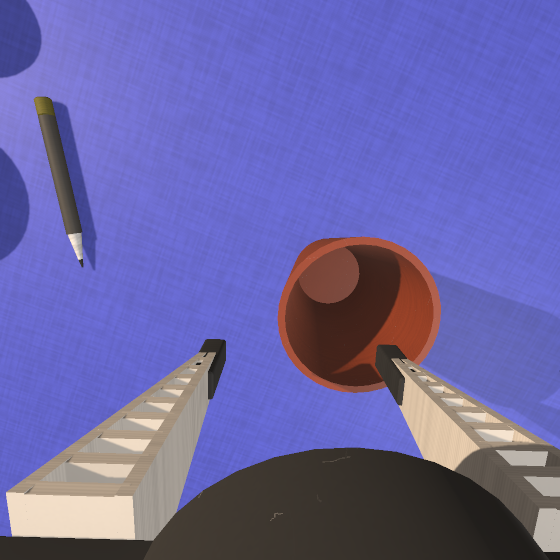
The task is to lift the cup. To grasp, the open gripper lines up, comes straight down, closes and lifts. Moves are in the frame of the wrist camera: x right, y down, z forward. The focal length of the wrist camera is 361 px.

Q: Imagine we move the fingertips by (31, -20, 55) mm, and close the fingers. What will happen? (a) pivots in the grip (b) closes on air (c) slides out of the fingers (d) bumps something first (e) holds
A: d

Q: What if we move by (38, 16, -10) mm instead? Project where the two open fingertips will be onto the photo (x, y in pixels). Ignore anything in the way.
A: (328, 402) and (489, 407)

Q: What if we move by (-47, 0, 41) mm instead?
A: (145, 334) and (260, 338)

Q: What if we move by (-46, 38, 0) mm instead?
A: (106, 448) and (256, 453)

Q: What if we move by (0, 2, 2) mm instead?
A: (227, 355) and (374, 360)

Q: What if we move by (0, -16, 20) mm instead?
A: (232, 304) and (363, 309)

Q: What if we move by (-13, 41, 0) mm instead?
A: (191, 456) and (341, 461)

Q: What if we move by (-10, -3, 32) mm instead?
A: (214, 331) and (336, 335)

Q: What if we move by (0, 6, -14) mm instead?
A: (220, 374) and (386, 380)
